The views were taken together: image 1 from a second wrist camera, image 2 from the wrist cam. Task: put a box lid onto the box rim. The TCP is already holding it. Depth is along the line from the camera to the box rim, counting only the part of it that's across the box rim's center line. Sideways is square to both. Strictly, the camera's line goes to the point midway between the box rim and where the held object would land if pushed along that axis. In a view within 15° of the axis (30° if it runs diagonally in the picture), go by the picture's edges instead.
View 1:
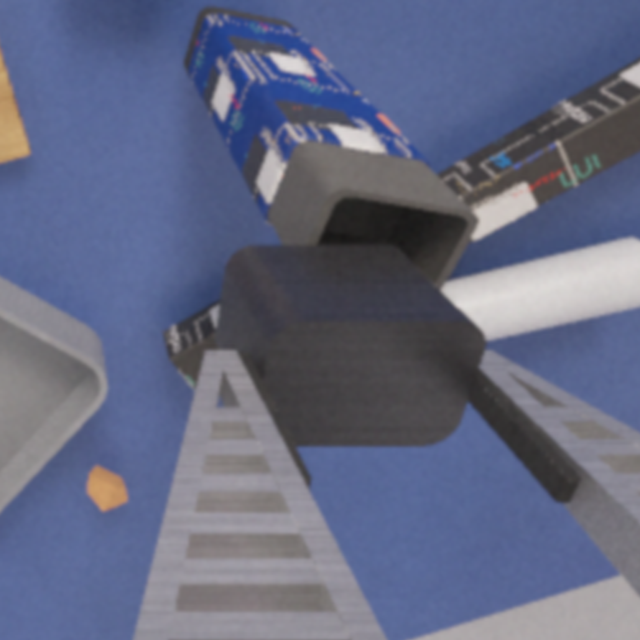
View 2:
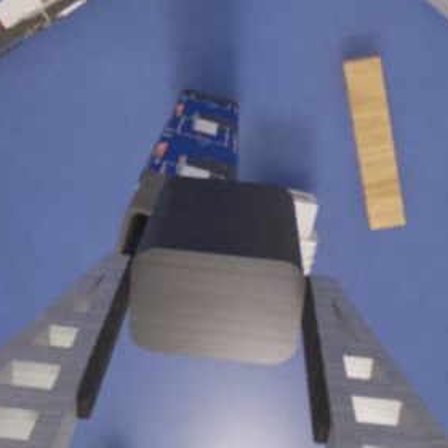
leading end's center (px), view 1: [307, 301]
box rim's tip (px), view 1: [385, 246]
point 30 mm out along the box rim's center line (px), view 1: [460, 345]
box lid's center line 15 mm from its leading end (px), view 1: [336, 343]
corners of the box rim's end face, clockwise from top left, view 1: [332, 186], [485, 213], [434, 301], [292, 277]
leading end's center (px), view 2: [225, 222]
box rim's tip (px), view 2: [172, 252]
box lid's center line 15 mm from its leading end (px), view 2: [220, 262]
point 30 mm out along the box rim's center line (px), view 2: [150, 338]
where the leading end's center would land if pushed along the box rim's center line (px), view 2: [225, 218]
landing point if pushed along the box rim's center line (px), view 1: [304, 294]
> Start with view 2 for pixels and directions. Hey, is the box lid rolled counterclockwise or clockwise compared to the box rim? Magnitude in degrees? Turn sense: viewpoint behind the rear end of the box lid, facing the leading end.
10° counterclockwise
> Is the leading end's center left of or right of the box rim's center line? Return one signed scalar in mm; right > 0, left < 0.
11.5
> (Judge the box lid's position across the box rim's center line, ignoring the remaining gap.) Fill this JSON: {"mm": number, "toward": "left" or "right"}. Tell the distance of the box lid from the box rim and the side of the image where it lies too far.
{"mm": 11.5, "toward": "right"}
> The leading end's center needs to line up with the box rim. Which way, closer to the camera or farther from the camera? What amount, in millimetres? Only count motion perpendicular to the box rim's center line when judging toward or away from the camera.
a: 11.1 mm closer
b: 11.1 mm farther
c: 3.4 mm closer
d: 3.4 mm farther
b
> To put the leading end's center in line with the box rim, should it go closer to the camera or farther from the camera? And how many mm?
11.1 mm farther
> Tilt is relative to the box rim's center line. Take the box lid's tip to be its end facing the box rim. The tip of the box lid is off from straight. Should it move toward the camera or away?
away
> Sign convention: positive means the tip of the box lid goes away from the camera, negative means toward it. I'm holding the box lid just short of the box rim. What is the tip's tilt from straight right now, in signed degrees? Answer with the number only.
-5
